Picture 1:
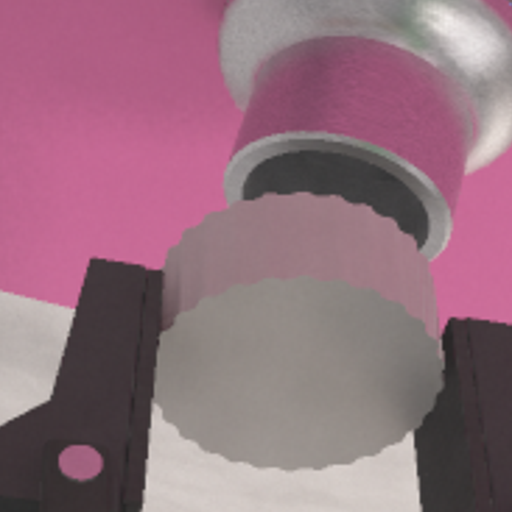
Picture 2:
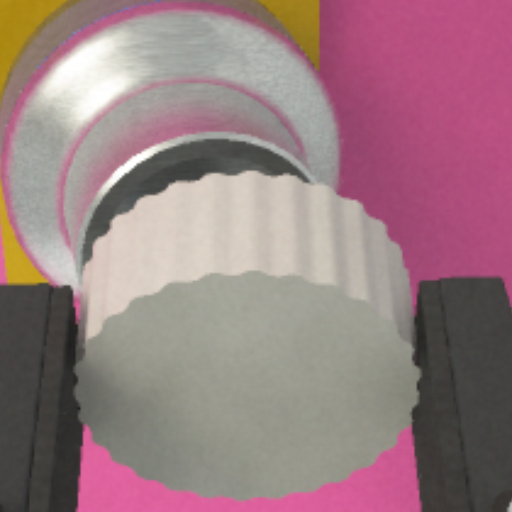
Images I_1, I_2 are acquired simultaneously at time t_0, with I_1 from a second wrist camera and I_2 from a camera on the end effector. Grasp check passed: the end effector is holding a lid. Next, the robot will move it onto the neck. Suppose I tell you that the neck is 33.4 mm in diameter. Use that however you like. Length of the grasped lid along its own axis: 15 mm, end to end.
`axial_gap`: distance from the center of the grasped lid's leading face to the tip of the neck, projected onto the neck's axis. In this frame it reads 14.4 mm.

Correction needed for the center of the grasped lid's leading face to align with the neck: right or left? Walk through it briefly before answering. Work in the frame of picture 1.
Leading end at [295, 298], neck at [334, 213]
Gap along the axis ≈ 14.4 mm
Pushed straight on, it lands at [318, 216]
Its miss has a component of 14.9 px left
Scale that way ≈ 7.0 px/mm
Offset = 14.9 / 7.0 = 2.1 mm
So: right

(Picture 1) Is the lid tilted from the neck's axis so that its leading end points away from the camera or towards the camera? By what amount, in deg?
away, 15 degrees

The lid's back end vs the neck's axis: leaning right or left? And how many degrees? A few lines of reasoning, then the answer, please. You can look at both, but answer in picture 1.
Leading end at [295, 298]
10 mm back along its center line: [295, 351]
If it were straight, that would be at [277, 359]
The difference has a component of 15.5 px right
At about 7.52 px/mm, that's 15.5 / 7.52 = 2.1 mm
Its back end leans asin(2.1 / 10) = 12° that way, so its leading end points left
So: right, 12 degrees

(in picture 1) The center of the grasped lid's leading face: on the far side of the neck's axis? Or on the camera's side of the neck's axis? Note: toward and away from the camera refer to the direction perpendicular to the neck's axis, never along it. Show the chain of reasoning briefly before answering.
Picture 1: leading end at [295, 298], neck at [334, 213]
Picture 2: leading end at [245, 296], neck at [208, 256]
Let g be the gap along the axis, d the offset away from picture 1's camera, and s the offset to the right in picture 1
s ≈ -2.1 mm
In picture 1 it looks 12.7 mm out along the axis: 0.82 g + 0.58 d = 12.7
In picture 2 it looks 5.9 mm out along the axis: 0.48 g - 0.86 d - 0.18 s = 5.9
Solving: g = 14.4 mm, d = 1.6 mm
So: far side
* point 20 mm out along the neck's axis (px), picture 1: [302, 331]
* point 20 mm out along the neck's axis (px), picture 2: [238, 336]
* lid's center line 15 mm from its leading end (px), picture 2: [247, 393]
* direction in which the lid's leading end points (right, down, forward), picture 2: [-0.01, -0.74, 0.68]
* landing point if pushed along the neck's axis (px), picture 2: [223, 241]

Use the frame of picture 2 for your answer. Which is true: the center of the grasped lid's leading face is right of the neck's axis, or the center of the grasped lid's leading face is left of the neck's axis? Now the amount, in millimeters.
right, 2.4 mm
